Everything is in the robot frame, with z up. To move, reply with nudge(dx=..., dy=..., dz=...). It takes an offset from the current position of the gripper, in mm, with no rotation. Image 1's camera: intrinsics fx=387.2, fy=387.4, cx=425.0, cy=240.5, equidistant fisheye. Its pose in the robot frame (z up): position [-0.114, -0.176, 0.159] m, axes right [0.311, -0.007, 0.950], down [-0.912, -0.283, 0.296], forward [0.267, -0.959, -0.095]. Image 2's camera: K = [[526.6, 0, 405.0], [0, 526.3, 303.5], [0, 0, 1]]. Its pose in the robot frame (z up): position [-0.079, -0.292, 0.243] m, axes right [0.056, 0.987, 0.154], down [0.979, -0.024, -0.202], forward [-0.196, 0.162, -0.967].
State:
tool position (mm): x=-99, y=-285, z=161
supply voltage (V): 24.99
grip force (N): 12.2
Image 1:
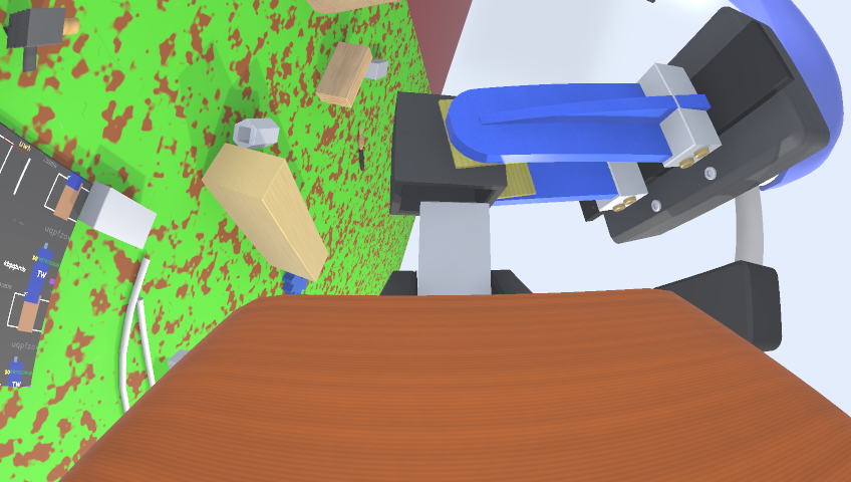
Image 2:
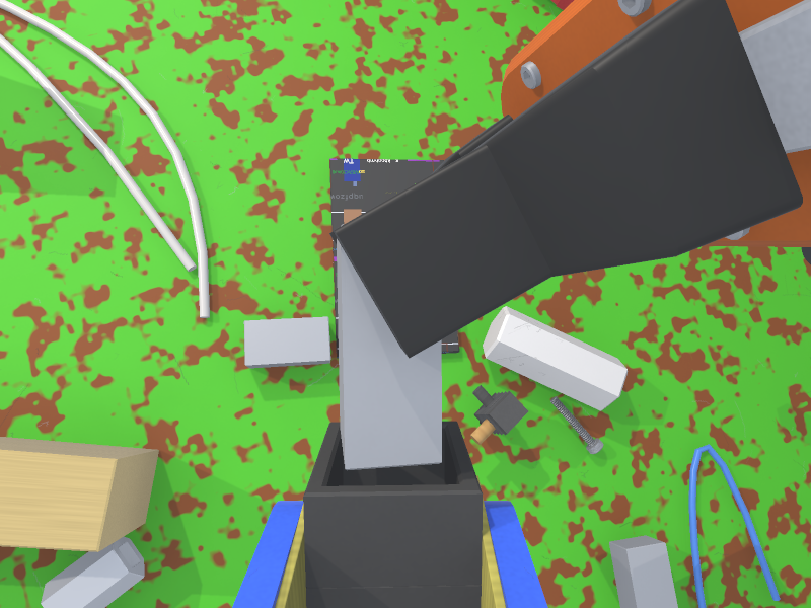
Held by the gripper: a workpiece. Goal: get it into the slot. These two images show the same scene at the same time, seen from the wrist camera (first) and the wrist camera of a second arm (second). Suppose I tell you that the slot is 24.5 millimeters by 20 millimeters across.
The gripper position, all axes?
x=-99, y=-285, z=161
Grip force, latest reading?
12.2 N
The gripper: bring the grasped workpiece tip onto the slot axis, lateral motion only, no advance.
nudge(dx=-1, dy=2, dz=-3)
